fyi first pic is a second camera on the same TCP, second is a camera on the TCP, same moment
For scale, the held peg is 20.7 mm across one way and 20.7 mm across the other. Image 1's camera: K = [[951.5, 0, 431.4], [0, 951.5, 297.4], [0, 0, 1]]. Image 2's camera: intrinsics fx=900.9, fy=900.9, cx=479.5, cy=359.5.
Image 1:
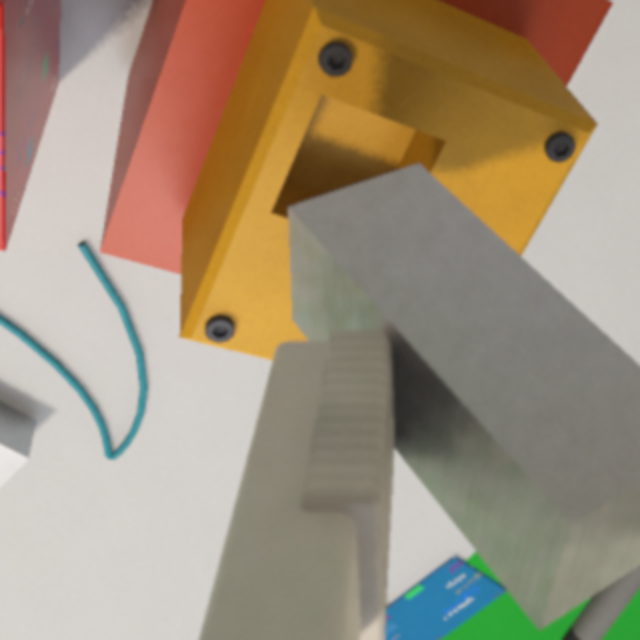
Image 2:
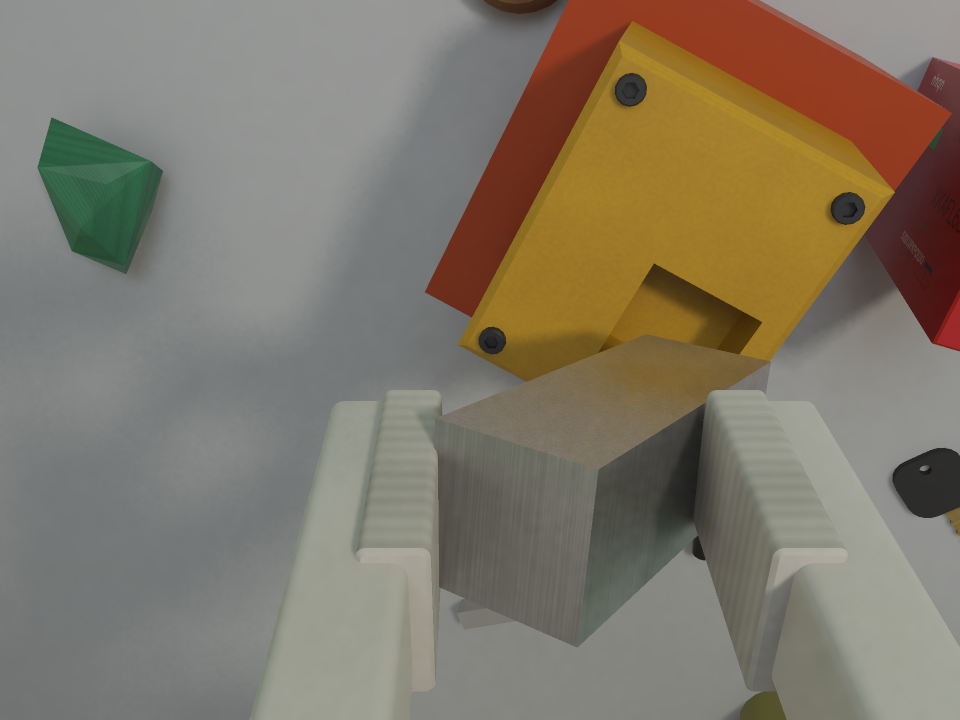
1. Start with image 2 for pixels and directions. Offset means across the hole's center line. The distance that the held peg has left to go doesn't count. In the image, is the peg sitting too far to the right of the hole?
Yes
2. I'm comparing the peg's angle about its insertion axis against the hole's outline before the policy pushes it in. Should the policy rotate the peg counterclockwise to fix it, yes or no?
No.
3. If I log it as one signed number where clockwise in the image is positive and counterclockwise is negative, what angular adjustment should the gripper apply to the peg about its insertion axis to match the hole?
26°
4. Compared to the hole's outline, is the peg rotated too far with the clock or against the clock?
against
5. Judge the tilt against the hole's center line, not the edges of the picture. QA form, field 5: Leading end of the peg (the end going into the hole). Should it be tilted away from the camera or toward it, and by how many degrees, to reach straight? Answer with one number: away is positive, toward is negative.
-13°
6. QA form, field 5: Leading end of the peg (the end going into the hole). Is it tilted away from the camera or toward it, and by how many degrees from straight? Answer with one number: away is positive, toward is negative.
13°
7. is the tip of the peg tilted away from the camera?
yes
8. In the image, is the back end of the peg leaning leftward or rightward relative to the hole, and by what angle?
Leftward, 22°
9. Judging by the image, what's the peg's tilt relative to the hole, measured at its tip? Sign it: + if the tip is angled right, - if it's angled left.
22°
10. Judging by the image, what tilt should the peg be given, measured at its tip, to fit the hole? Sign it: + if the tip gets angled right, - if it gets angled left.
-22°
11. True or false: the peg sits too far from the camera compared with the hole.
True
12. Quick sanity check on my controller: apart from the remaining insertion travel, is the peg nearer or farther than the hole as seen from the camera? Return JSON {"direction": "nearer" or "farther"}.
{"direction": "farther"}
